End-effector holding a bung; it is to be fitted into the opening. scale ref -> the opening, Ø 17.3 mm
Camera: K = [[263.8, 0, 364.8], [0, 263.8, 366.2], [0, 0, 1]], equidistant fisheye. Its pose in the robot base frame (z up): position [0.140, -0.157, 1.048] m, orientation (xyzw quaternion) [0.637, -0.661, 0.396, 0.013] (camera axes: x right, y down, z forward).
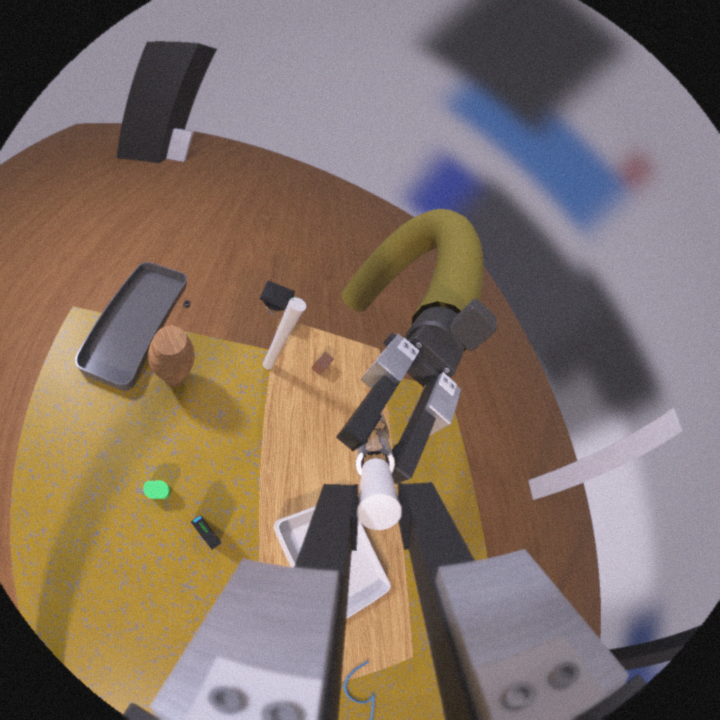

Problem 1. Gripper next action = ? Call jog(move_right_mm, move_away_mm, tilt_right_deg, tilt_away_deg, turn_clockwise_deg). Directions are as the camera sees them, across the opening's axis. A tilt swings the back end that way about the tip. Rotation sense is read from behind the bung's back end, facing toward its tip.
jog(0.0, 0.0, 0, 0, 0)

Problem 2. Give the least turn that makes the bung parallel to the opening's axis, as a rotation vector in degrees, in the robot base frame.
[0, 0, 0]

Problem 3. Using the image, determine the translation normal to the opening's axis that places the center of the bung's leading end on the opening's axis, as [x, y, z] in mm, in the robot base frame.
[0.0, 0.0, 0.0]

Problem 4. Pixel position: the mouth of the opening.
[375, 464]

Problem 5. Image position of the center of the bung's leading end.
[375, 471]

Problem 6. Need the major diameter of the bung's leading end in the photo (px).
29

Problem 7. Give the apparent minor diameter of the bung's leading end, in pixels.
25

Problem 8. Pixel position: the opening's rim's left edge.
[360, 465]

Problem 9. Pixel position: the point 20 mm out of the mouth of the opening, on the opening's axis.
[376, 478]

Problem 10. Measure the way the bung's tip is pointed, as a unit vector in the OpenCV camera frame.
[0.00, -0.02, 1.00]

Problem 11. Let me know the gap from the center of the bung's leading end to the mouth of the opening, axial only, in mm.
11

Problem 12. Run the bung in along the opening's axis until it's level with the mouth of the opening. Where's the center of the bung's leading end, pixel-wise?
[375, 464]

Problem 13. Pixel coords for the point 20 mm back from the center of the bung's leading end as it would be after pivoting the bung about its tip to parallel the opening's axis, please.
[377, 488]
